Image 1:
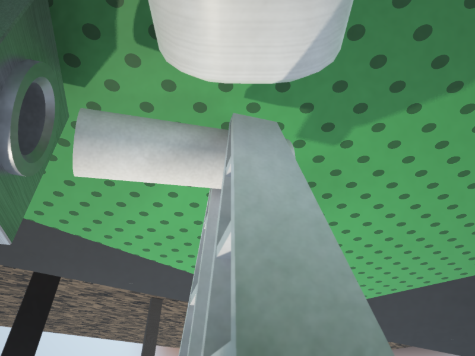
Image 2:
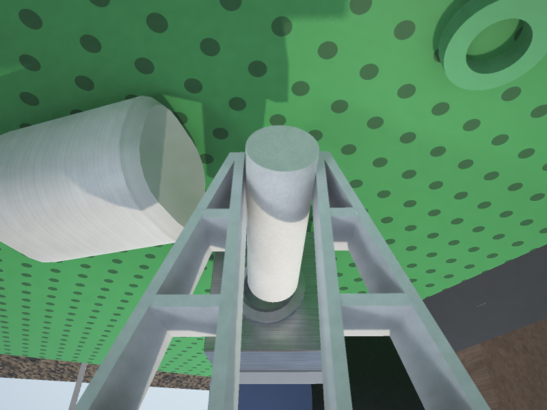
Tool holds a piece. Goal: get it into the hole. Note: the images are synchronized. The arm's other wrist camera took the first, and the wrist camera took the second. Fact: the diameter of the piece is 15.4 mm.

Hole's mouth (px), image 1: (38, 120)
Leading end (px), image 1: (78, 142)
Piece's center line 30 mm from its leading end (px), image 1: (208, 157)
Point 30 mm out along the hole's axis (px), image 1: (176, 146)
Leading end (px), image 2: (272, 279)
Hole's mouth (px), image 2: (267, 283)
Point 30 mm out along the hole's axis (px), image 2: (262, 236)
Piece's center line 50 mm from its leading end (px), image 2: (282, 150)
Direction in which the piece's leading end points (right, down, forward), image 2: [-0.05, 0.69, 0.72]
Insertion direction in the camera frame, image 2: [0.02, 0.59, 0.81]
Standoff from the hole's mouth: 8.6 mm
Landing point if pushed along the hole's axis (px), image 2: (273, 290)
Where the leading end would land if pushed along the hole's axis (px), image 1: (36, 134)

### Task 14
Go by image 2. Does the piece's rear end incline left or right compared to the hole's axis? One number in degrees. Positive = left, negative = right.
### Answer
-4

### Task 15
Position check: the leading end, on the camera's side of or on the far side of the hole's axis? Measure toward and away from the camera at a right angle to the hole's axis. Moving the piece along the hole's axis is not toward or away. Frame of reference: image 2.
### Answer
Camera's side

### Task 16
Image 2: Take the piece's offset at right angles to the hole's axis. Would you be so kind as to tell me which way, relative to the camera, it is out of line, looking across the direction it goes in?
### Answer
Toward the camera

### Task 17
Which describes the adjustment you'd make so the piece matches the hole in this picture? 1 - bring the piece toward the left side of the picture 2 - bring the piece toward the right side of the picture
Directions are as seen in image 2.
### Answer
1

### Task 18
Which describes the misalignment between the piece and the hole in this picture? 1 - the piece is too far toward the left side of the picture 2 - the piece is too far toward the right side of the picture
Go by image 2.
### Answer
2

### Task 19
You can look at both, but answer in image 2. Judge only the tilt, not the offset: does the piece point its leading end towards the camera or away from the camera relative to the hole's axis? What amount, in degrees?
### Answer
Towards, 7 deg
